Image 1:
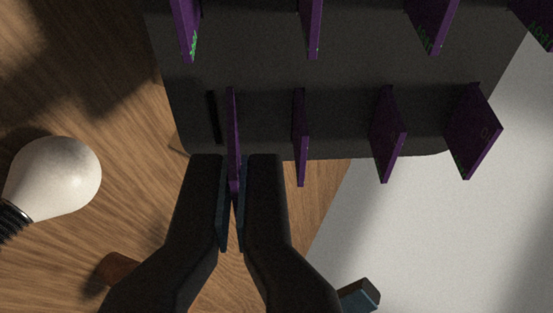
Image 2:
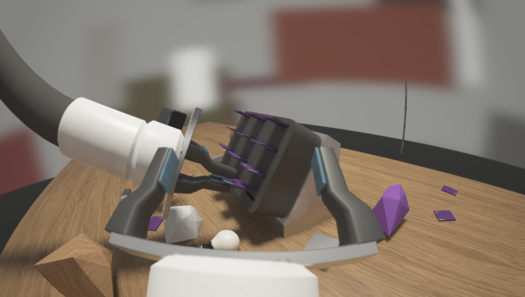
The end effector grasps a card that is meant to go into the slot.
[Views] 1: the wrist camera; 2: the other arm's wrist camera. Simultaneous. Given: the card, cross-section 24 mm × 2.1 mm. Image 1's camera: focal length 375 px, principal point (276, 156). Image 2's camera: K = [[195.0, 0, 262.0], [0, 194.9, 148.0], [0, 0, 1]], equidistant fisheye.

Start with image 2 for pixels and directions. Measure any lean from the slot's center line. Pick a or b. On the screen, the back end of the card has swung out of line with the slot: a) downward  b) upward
b
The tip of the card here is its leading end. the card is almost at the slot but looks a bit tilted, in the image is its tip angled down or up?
its tip is angled down.
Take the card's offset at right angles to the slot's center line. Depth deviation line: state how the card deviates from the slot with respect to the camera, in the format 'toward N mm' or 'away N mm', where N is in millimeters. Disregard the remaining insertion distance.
away 3.5 mm
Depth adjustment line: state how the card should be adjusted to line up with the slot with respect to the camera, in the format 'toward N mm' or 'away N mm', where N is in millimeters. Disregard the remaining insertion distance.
toward 3.5 mm
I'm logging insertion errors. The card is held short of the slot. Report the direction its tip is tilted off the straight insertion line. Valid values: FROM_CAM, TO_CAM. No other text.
FROM_CAM
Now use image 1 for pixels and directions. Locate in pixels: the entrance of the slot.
(214, 120)
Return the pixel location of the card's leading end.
(233, 115)
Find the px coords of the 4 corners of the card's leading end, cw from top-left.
(225, 86), (233, 85), (239, 139), (233, 140)
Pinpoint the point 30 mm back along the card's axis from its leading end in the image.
(236, 200)
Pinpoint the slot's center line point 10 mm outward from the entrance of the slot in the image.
(212, 143)
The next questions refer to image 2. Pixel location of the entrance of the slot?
(249, 195)
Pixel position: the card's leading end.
(247, 186)
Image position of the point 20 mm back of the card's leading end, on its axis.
(231, 181)
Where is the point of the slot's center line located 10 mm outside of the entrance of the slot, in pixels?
(241, 193)
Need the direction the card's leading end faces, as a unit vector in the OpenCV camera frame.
[0.76, 0.38, 0.53]
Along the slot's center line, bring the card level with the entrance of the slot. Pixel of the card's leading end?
(250, 187)
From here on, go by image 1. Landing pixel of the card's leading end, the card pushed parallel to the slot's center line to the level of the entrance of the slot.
(233, 106)
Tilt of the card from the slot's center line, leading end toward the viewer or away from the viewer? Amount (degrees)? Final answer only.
Toward, 2.3°
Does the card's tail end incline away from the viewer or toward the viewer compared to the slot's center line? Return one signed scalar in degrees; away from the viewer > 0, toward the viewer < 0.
2.3
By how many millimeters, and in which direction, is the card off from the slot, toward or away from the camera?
6.7 mm toward the camera
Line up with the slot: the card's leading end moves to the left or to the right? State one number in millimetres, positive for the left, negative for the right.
5.6
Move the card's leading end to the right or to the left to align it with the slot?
Left
